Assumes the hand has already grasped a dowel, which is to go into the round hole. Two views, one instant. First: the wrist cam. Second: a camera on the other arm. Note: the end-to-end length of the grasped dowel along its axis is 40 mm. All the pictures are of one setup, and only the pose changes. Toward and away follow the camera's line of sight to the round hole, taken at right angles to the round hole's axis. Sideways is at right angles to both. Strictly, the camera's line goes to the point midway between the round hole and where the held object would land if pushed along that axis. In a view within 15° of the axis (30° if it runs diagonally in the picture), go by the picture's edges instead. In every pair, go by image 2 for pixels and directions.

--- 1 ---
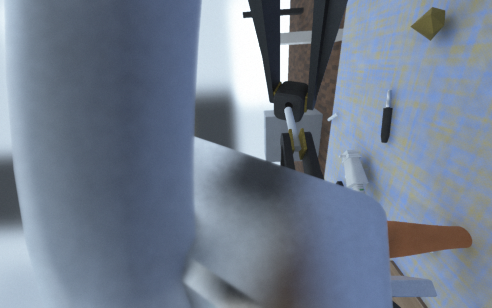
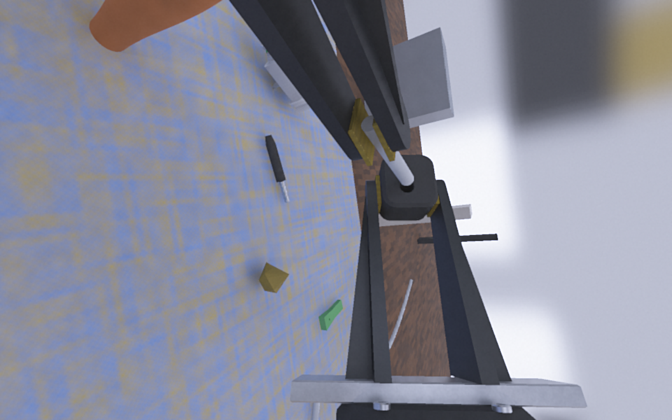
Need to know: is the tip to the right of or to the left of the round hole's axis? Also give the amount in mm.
1.0 mm left
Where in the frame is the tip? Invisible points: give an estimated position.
[407, 179]
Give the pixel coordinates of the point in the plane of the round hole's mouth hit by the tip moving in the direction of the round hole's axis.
[405, 182]

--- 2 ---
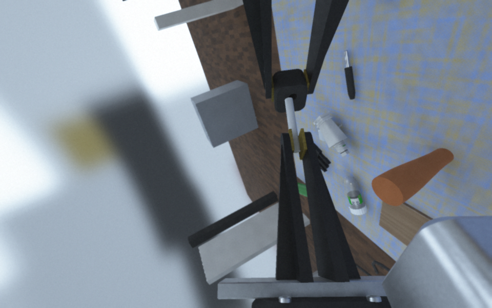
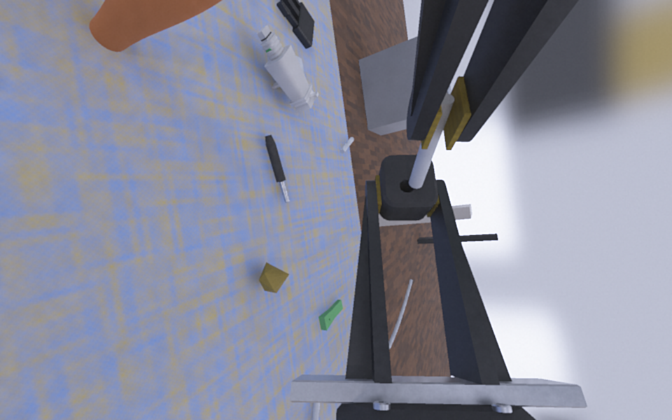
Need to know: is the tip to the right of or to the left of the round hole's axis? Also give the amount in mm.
2.7 mm right
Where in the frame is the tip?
[415, 183]
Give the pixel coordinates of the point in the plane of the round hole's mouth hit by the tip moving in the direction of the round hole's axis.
[414, 184]

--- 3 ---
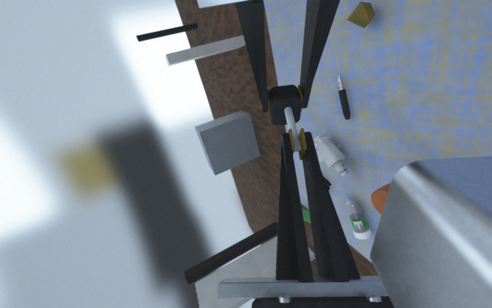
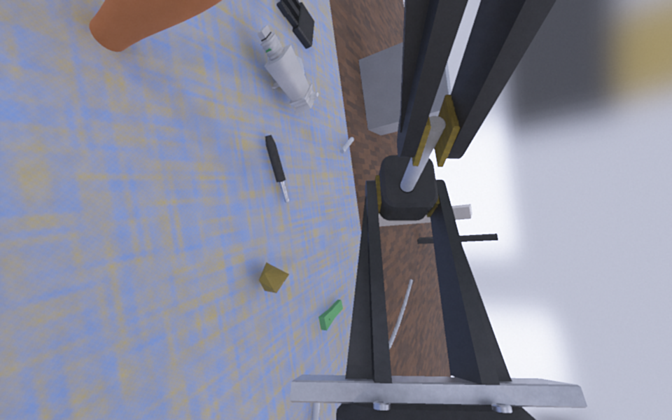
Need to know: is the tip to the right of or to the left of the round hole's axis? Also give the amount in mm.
0.0 mm
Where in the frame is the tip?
[407, 185]
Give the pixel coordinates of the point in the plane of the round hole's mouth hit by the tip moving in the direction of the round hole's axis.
[406, 185]
